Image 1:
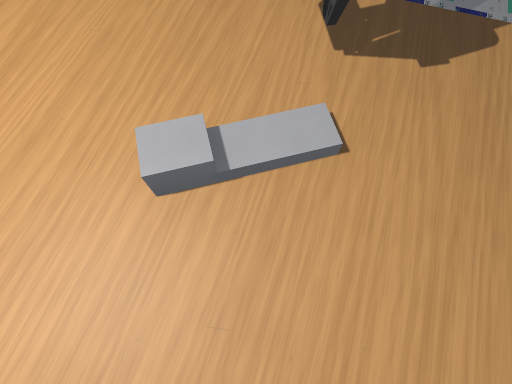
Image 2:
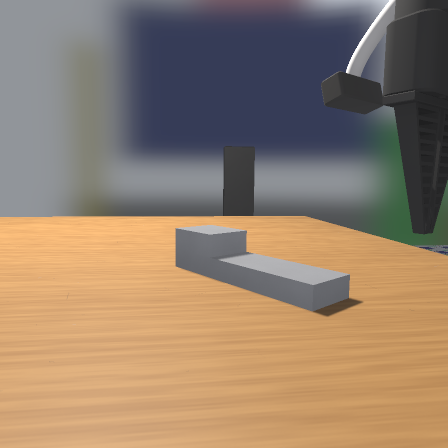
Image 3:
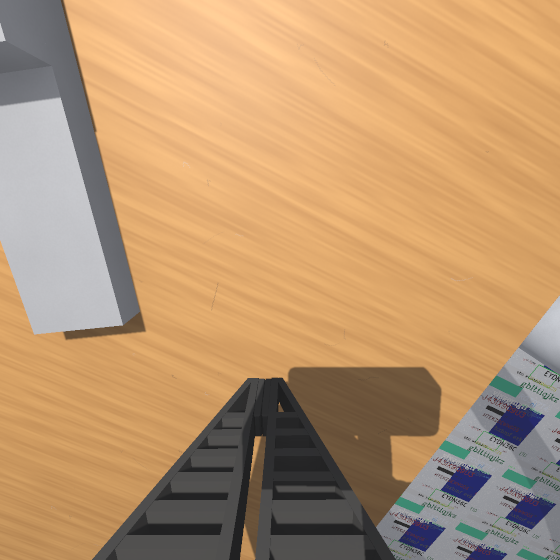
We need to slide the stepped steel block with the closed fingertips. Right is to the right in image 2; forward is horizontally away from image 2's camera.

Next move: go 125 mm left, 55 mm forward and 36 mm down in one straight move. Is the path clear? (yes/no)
no
